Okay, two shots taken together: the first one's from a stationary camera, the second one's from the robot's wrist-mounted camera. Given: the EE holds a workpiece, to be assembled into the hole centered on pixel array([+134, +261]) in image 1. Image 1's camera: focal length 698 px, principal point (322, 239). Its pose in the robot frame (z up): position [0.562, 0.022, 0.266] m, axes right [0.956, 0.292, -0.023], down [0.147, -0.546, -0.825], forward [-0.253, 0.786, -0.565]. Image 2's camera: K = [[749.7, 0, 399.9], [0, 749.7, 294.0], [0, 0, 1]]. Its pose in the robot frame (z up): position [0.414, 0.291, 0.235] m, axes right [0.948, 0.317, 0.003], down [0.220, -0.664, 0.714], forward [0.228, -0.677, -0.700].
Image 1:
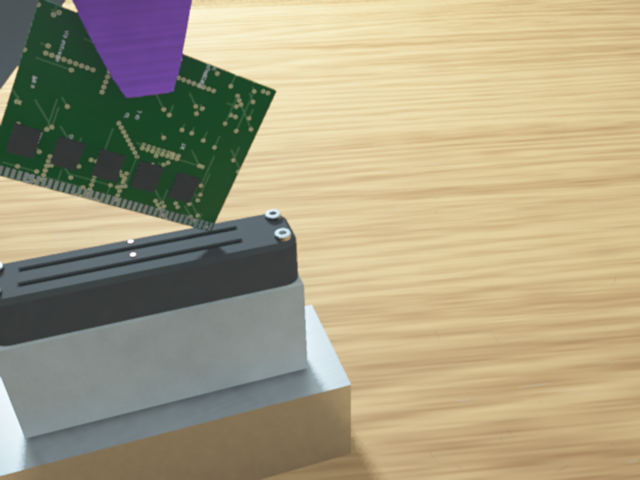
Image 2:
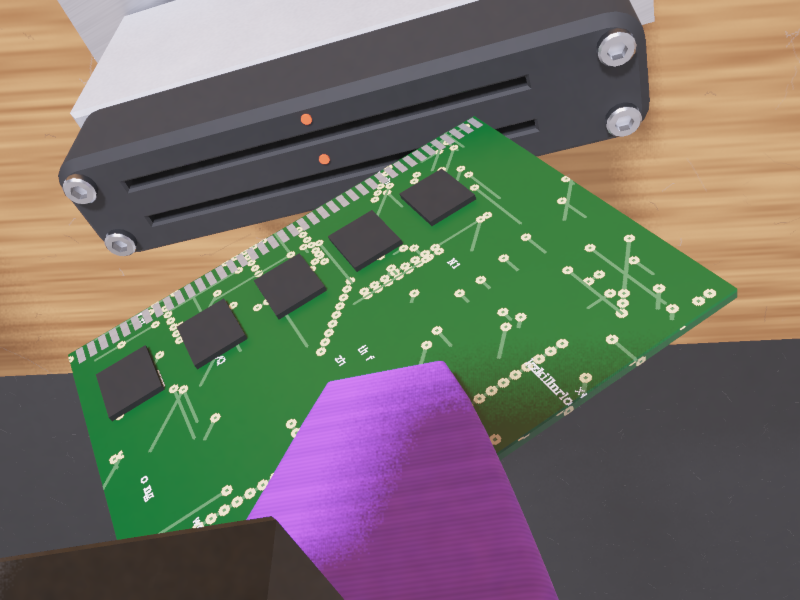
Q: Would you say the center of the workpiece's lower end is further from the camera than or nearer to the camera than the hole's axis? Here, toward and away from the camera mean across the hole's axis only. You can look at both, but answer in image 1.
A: further

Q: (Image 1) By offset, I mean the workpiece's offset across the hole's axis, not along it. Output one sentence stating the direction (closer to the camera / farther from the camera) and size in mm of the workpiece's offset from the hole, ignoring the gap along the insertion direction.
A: The workpiece is 6.8 mm farther from the camera.

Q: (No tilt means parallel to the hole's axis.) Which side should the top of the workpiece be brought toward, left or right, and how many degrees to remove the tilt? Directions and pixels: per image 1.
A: Left, 29.2°

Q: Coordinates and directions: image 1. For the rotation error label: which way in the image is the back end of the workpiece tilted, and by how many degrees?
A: Right, 29.2°

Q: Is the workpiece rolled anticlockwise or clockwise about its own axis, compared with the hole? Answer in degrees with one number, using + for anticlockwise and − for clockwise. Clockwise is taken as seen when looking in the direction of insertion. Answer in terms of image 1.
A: -0.3

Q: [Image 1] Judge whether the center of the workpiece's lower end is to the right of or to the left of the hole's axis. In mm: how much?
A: 4.9 mm left

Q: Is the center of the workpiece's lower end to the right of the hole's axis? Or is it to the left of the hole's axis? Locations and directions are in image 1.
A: left
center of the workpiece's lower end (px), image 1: (107, 203)
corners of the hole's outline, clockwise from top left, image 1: (23, 282), (237, 239), (238, 242), (23, 285)
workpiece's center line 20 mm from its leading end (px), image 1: (125, 156)
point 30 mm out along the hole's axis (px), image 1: (119, 192)
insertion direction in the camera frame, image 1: [0.02, 0.82, 0.56]
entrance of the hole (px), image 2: (332, 176)
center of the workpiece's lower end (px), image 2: (283, 231)
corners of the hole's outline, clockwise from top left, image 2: (154, 216), (526, 123), (528, 131), (158, 223)
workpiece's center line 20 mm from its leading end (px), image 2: (329, 291)
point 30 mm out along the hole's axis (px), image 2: (321, 281)
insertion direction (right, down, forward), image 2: [0.00, -0.71, 0.70]
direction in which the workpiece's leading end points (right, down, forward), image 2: [-0.47, -0.52, 0.71]
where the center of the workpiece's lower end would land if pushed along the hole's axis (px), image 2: (295, 155)
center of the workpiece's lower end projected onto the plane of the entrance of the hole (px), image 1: (118, 254)

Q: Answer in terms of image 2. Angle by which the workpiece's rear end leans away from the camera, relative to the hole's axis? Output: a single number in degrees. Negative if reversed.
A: -14.6

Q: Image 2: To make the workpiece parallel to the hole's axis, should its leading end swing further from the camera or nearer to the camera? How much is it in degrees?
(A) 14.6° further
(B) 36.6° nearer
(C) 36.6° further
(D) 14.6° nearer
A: D
